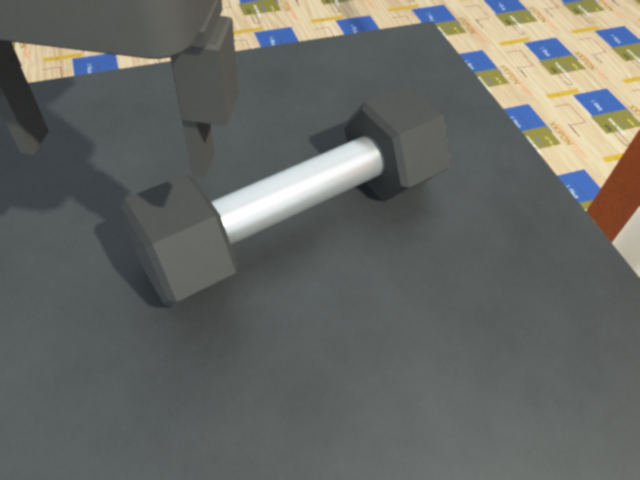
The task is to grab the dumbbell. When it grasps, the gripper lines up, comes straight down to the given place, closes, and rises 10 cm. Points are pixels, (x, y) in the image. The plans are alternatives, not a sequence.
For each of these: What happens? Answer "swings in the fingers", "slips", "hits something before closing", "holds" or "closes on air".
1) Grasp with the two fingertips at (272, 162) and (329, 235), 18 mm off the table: holds
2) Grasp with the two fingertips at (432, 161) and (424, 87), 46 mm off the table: slips
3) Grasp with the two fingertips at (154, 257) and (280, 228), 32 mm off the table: hits something before closing
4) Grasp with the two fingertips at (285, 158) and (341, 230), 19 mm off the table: holds
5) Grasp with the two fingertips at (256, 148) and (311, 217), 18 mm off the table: holds
